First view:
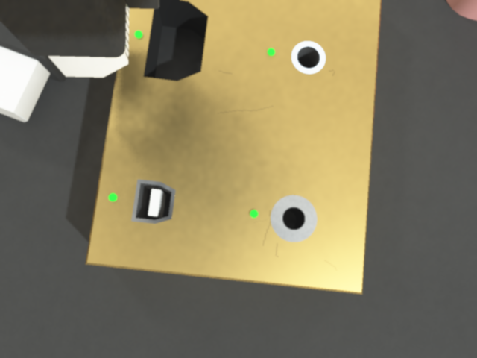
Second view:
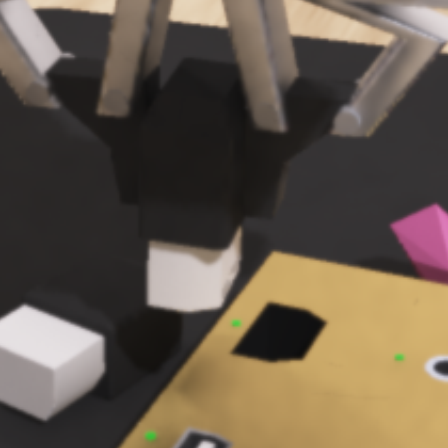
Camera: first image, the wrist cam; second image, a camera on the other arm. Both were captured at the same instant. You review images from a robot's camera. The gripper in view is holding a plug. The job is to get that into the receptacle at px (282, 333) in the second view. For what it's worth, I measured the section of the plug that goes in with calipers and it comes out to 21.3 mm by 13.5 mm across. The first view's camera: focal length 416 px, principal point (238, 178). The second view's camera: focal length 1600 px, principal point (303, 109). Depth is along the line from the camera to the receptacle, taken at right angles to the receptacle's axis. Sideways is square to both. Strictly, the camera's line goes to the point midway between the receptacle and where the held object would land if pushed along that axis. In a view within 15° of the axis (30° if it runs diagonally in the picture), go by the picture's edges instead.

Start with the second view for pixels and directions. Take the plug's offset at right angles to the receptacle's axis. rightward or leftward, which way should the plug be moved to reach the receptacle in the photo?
rightward
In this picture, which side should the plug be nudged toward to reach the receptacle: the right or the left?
It should be nudged toward the right.
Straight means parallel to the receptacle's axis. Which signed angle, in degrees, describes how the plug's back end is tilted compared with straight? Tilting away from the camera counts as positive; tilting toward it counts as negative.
-2°
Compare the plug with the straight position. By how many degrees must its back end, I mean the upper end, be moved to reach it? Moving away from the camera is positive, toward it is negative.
+2°
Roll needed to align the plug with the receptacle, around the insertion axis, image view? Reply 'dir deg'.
cw 7
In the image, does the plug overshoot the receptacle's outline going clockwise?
No.
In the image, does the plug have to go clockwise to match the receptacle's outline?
Yes.
